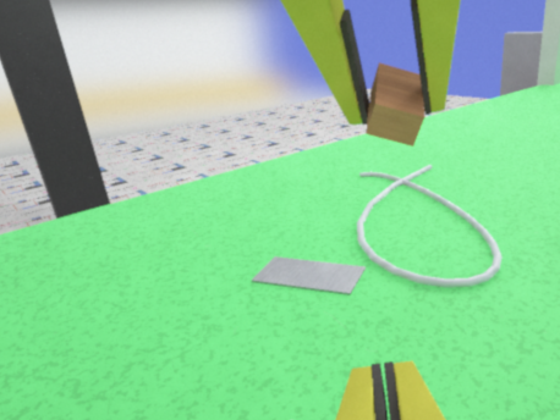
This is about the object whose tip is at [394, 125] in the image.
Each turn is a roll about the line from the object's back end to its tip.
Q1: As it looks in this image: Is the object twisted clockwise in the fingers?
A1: Yes
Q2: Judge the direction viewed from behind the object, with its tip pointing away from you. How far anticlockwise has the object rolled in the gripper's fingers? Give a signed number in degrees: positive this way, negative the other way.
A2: 26.8
